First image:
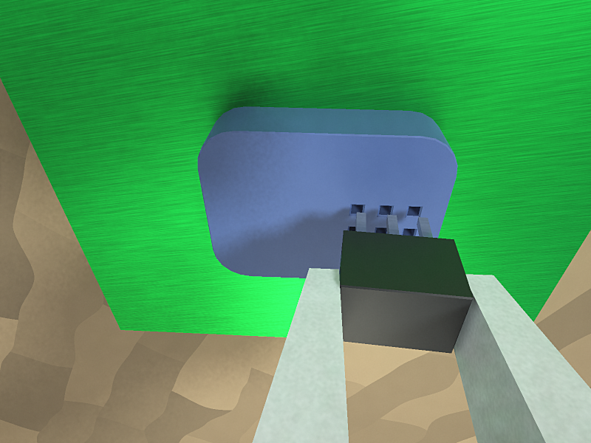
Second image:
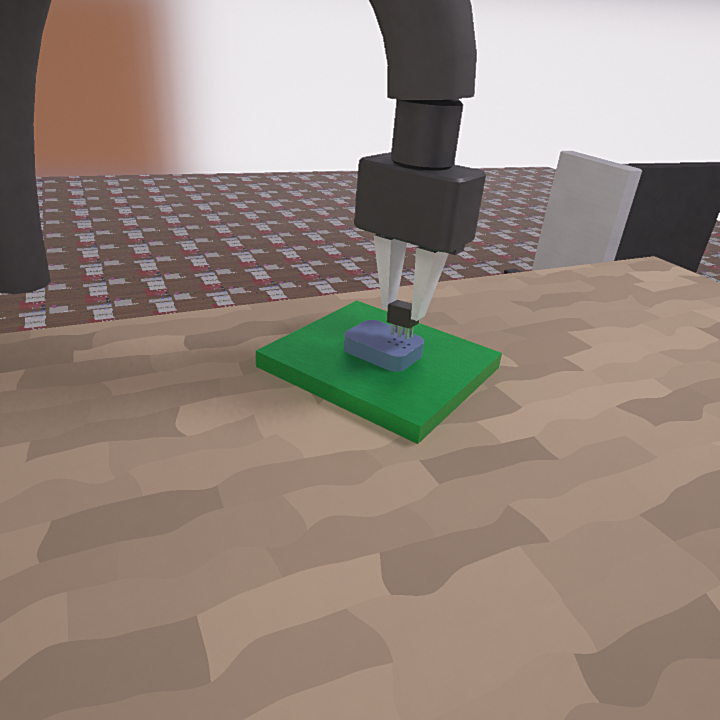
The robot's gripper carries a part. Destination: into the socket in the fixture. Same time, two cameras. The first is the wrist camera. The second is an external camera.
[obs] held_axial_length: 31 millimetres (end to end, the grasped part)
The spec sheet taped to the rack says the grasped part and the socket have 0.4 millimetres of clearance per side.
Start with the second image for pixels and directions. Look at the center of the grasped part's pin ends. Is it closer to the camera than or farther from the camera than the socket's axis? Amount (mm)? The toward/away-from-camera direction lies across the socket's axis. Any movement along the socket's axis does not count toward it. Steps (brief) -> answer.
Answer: The second image: tip at (401, 335), socket at (399, 343)
The first image: tip at (389, 230), socket at (383, 222)
Let g be the gap along the axis, d the offset away from the second image's camera, and s the offset to the right in the second image
s ≈ 1.5 mm
In the second image it looks 7.2 mm out along the axis: 0.89 g + 0.46 d = 7.2
In the first image it looks 2.5 mm out along the axis: 0.63 g - 0.76 d - 0.16 s = 2.5
Solving: g = 7.0 mm, d = 2.2 mm
So: farther, 2.2 mm

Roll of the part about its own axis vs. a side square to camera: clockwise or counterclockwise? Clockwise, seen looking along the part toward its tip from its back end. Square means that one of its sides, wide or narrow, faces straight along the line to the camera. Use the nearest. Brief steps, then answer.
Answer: Across its tip, its midline runs from (393, 333) to (410, 338)
Square to the camera, that would run from (391, 335) to (411, 336)
So it's rolled about 30° clockwise
So: clockwise

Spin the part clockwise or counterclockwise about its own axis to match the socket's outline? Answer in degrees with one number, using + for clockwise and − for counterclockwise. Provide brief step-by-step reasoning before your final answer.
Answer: Across its tip, its midline runs from (393, 333) to (410, 338)
Matched to the socket, that would run from (393, 333) to (410, 338)
So it's rolled about 0°
So: 0

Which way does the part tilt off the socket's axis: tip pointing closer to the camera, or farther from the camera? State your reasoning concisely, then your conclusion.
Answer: If it were straight, the part would be seen about 63° from end-on
It's seen about 68° from end-on
Its back end leans 68 - 63 = 5° farther from the camera, so its tip points closer to the camera
So: closer

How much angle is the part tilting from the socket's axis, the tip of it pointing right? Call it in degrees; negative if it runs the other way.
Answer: 3

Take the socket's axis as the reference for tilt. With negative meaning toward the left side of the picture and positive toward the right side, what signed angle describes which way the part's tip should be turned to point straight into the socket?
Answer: -3°
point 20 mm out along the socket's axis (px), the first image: (393, 272)
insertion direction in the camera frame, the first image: [0.05, -0.62, 0.79]
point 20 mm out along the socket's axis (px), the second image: (401, 324)
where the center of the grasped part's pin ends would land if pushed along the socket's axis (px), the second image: (400, 342)
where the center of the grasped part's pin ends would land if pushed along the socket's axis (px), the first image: (385, 215)

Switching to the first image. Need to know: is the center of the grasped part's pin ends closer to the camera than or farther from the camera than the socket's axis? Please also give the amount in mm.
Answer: closer, 2.4 mm
